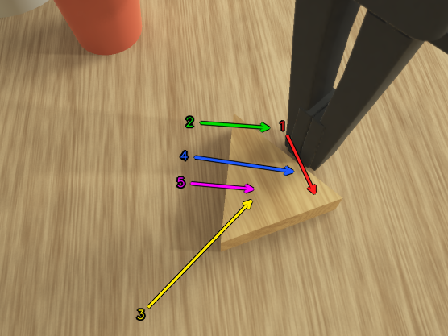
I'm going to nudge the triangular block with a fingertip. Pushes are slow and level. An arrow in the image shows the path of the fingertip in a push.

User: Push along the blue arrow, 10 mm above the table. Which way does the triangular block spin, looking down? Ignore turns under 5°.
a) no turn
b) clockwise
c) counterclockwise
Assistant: b
